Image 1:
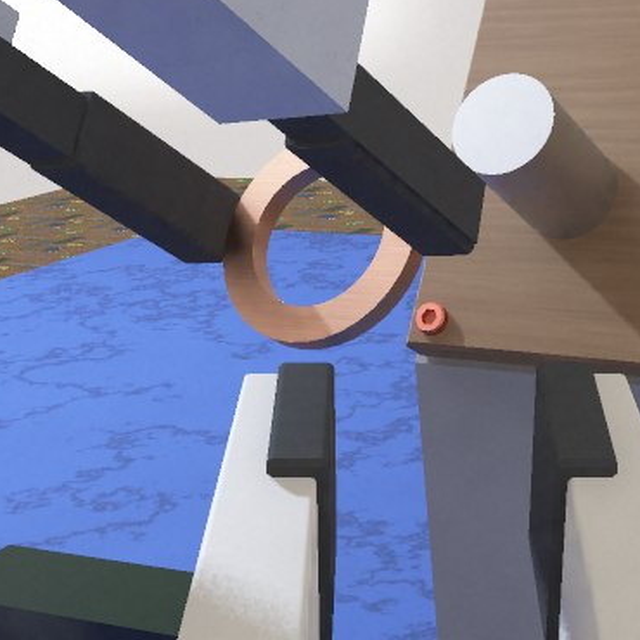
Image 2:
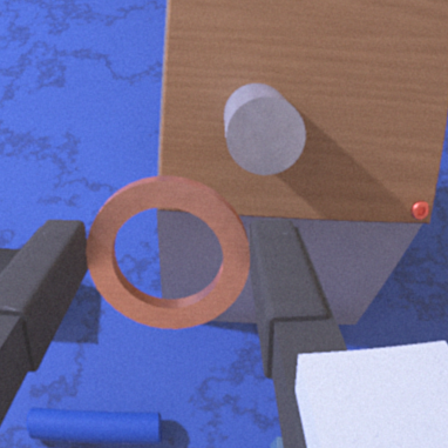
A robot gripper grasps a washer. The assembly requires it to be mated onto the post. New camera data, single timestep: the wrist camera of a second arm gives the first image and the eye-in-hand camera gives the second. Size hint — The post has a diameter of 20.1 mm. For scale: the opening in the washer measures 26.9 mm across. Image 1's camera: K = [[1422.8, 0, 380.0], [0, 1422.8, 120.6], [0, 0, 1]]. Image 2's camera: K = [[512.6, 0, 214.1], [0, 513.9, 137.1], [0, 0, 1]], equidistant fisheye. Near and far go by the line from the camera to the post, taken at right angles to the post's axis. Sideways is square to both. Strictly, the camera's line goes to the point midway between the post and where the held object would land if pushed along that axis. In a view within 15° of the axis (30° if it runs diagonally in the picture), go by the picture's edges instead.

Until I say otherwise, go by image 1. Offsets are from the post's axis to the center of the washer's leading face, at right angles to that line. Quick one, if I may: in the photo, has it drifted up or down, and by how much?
Down, 36 mm
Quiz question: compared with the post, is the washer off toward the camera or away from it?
Away from it
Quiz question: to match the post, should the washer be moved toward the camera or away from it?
Toward it
